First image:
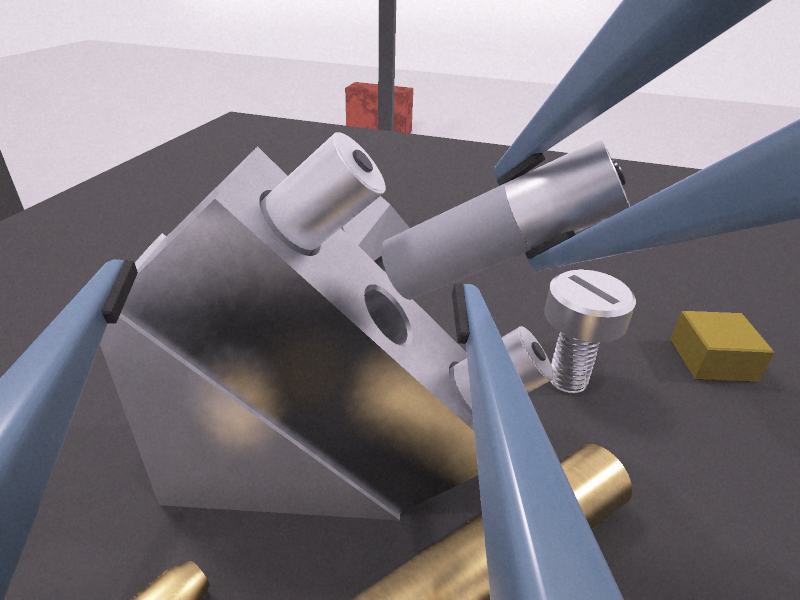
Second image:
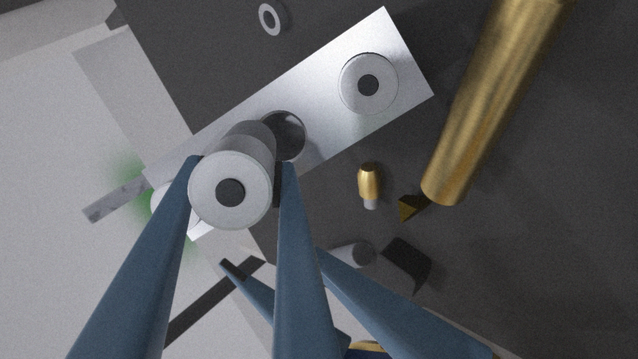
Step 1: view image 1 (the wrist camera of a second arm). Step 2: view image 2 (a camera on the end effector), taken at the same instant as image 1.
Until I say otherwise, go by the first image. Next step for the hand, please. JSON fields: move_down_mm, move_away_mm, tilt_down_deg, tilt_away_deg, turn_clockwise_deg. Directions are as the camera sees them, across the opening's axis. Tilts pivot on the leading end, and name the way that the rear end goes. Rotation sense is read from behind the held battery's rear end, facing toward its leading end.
{"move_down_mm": 10.2, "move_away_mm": -0.1, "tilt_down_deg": -11, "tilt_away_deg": 1, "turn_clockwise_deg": 0}
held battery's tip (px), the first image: (398, 269)
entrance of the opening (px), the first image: (389, 314)
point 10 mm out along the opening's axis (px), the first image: (412, 299)
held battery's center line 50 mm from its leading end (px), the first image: (546, 204)
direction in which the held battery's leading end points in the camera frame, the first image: [-0.85, 0.35, 0.40]
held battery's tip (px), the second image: (250, 145)
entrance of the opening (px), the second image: (280, 137)
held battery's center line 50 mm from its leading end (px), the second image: (238, 173)
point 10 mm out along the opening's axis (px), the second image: (275, 141)
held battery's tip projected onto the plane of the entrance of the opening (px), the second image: (258, 140)
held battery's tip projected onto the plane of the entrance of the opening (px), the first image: (371, 289)
